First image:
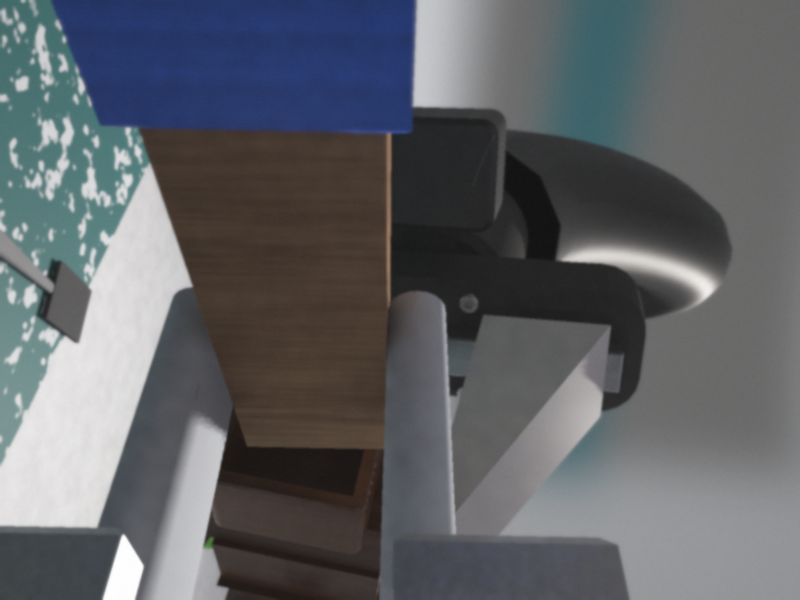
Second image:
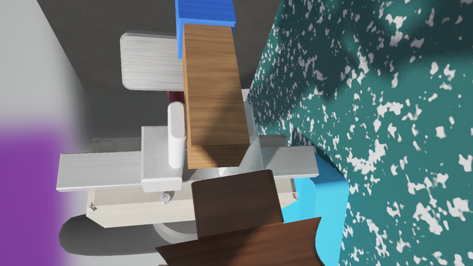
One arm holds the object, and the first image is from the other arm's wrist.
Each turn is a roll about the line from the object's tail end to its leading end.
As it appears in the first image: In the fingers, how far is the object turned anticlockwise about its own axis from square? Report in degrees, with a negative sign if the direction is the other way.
2
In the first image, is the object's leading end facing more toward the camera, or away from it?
Toward
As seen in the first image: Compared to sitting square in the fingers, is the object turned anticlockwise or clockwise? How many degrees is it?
Anticlockwise, 2°
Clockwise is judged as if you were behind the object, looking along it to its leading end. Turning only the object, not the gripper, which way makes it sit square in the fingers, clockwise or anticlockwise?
Anticlockwise
